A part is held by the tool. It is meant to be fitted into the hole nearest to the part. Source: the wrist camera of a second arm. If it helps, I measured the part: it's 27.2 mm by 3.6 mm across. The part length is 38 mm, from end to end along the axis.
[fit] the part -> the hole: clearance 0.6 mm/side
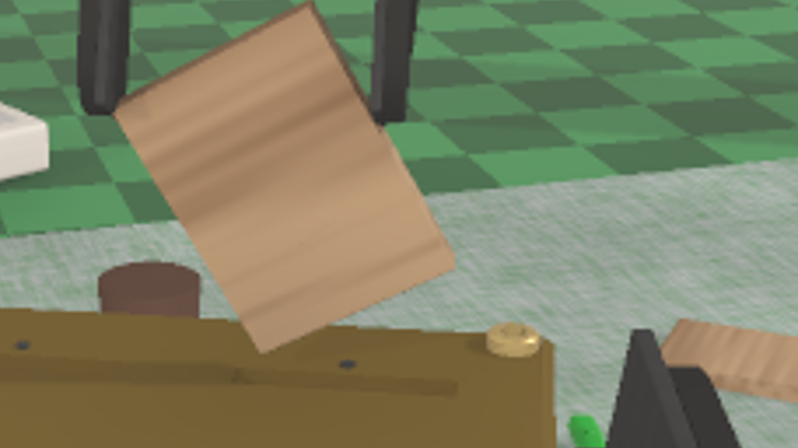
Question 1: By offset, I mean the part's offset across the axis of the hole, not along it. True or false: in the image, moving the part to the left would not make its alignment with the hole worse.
True
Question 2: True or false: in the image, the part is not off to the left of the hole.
True
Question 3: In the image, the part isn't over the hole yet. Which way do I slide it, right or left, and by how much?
Left, 1 mm
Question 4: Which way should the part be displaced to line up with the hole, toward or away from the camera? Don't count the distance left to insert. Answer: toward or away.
toward
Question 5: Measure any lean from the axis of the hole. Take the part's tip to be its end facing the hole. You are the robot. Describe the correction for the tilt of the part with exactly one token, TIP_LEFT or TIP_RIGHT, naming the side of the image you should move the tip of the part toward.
TIP_LEFT
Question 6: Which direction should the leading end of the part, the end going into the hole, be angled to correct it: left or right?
left
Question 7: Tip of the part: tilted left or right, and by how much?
Right by 29.4°
